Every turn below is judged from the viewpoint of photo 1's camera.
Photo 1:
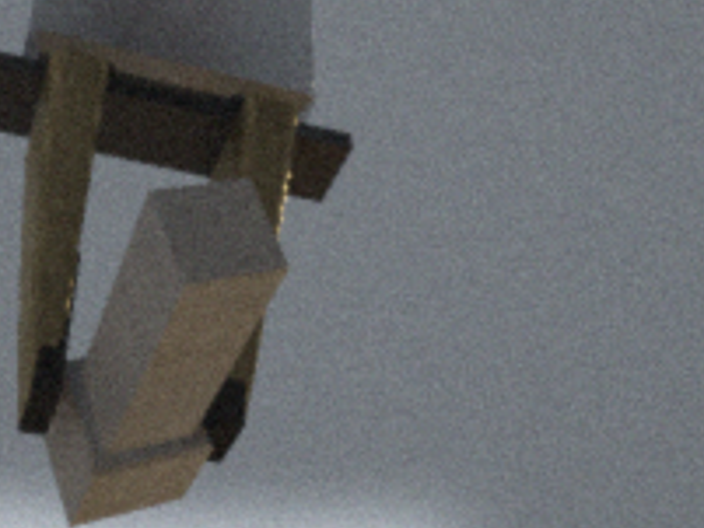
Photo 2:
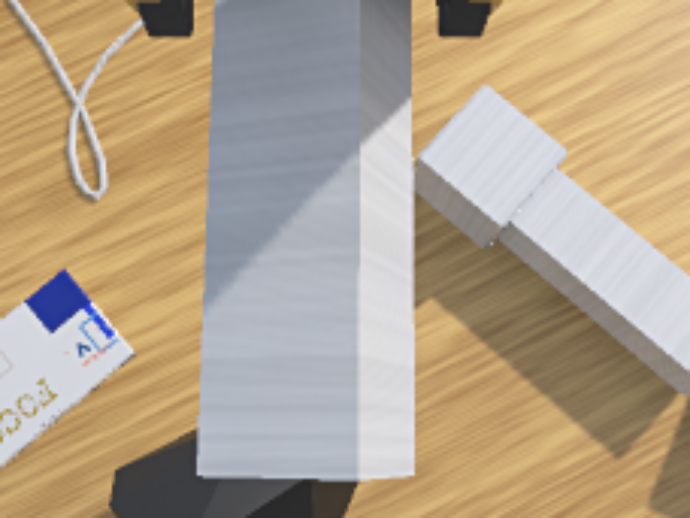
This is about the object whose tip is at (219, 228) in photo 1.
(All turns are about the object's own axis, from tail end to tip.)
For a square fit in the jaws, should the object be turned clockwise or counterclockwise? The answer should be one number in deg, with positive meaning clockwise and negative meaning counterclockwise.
23
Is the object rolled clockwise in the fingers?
no
